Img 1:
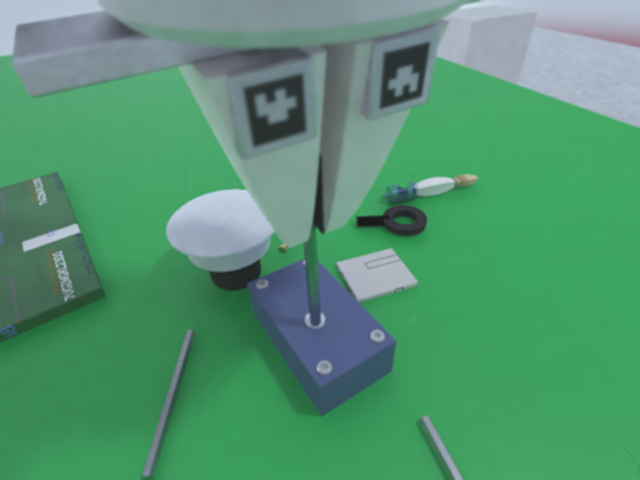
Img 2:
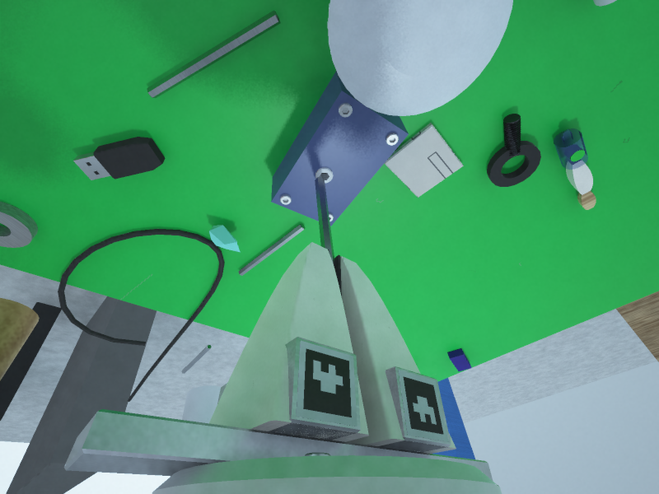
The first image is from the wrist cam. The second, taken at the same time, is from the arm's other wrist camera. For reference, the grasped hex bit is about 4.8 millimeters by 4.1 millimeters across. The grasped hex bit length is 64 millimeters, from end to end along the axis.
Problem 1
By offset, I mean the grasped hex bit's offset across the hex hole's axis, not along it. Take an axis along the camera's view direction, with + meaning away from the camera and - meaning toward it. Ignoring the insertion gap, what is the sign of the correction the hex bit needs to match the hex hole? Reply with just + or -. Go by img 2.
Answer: -
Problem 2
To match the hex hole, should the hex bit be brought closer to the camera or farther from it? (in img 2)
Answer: Closer
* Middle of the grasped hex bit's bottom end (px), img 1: (315, 322)
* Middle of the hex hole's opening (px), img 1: (314, 318)
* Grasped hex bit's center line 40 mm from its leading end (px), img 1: (310, 250)
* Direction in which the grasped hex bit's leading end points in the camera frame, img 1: [0.05, 0.78, 0.63]
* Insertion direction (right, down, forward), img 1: [0.04, 0.78, 0.63]
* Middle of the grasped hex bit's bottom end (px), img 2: (319, 180)
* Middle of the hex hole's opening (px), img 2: (324, 176)
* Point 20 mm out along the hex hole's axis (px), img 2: (327, 203)
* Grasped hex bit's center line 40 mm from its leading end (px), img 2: (326, 239)
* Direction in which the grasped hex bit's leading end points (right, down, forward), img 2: [-0.10, -0.73, 0.68]
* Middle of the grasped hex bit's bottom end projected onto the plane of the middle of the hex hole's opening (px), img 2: (319, 179)
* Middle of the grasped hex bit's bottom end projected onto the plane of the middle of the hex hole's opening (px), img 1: (315, 323)
